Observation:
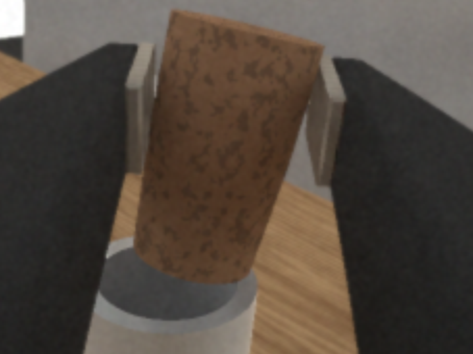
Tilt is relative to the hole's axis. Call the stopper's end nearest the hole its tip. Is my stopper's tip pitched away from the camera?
No.
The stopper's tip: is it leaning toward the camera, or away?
toward
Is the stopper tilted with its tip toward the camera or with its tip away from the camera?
It's tilted 6° with its tip toward the camera.
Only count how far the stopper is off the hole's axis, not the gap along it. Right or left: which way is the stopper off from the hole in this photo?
It's off to the right.
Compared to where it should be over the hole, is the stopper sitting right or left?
right
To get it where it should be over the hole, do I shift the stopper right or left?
left
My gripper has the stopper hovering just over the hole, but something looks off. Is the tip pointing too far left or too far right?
Too far left.
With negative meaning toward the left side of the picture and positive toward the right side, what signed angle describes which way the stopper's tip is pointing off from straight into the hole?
-10°
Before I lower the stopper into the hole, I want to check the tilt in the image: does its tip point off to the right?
No
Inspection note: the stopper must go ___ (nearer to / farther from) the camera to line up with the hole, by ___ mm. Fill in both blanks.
Nearer to, 2 mm
